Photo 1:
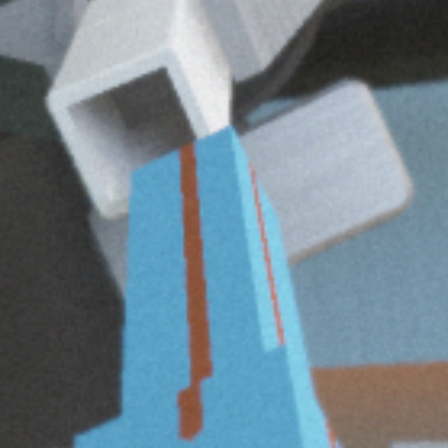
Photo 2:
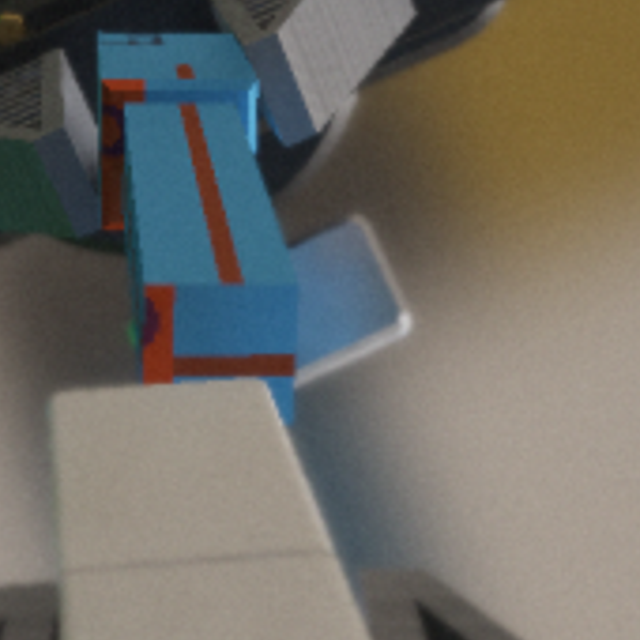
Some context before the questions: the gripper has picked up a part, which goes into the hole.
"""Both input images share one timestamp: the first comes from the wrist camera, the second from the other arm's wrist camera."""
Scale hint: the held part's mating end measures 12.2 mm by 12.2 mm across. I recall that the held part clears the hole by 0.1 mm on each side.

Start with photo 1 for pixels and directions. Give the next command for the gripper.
Swing the part's tail end 3.2 degrees left, pivoting on its tip. Turn it 3.2 degrees clockwise, as seen from its tail end. Move the part 8.4 mm left and 3.1 mm towards the camera. Then push it straight in.
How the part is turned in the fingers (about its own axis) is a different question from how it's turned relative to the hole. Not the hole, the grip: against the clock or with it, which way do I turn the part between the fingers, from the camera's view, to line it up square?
with
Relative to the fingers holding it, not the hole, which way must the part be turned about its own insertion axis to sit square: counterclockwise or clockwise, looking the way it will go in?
Clockwise
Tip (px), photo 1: [204, 195]
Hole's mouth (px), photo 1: [137, 135]
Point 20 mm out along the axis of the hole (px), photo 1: [125, 190]
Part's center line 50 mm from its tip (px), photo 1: [224, 414]
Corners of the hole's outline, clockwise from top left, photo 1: [65, 106], [165, 65], [208, 163], [110, 202]
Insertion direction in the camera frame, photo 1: [0.02, -0.41, 0.91]
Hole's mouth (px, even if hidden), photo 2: [162, 484]
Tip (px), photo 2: [220, 356]
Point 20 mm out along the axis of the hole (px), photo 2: [144, 396]
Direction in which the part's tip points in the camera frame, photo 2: [0.08, 0.42, -0.90]
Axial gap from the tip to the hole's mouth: 8.9 mm
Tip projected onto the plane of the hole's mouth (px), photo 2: [233, 394]
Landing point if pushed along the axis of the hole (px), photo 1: [206, 170]
